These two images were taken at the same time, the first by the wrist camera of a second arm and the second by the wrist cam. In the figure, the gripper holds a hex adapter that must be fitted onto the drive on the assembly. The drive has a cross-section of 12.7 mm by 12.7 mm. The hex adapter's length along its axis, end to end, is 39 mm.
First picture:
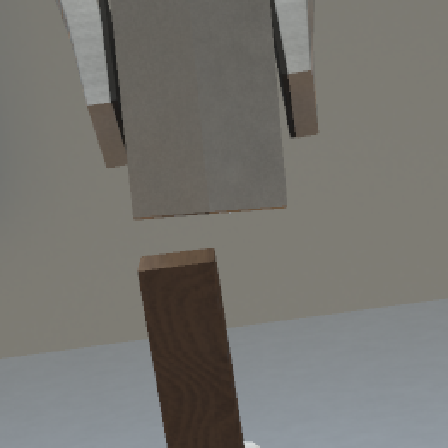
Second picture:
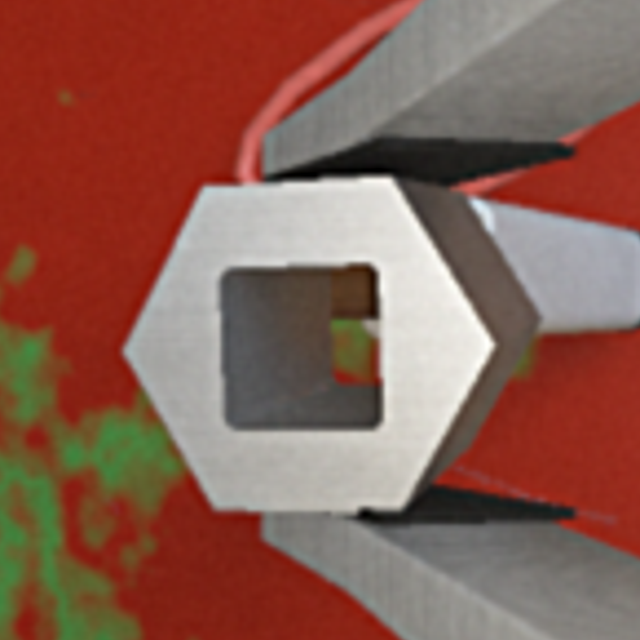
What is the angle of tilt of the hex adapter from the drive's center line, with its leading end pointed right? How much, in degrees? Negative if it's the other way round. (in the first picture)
-3
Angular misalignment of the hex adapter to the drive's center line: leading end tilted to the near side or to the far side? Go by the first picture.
Near side
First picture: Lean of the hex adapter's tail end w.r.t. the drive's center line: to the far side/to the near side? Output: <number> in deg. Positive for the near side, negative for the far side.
-9
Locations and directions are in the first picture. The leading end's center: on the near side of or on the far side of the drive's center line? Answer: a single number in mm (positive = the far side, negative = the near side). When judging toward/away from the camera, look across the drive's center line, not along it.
+10.6
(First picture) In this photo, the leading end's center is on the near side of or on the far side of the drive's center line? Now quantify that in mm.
Far side, 10.6 mm
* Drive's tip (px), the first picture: (176, 259)
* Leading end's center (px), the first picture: (211, 213)
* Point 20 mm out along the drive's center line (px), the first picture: (157, 138)
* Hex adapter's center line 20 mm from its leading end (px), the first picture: (200, 94)
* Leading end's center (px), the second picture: (393, 321)
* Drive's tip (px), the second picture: (314, 262)
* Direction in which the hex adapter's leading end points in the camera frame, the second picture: [0.37, -0.08, 0.93]
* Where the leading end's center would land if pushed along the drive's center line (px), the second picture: (410, 320)
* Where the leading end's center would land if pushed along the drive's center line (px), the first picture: (216, 242)
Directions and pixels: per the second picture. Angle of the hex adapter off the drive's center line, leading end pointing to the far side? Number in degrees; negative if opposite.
+9
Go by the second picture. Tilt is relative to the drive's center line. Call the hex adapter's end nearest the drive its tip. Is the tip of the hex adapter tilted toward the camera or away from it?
away
